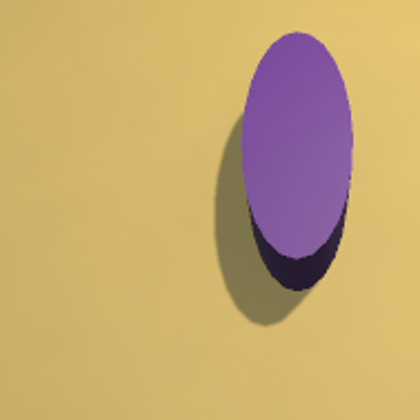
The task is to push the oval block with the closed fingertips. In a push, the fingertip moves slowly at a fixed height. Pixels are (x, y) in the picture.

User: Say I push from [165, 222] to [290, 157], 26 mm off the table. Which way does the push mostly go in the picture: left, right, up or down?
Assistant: right

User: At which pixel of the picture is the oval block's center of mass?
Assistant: [297, 159]

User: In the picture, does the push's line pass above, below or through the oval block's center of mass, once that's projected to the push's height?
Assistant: Through it

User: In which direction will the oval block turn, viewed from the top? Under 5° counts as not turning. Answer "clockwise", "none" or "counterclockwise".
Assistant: none
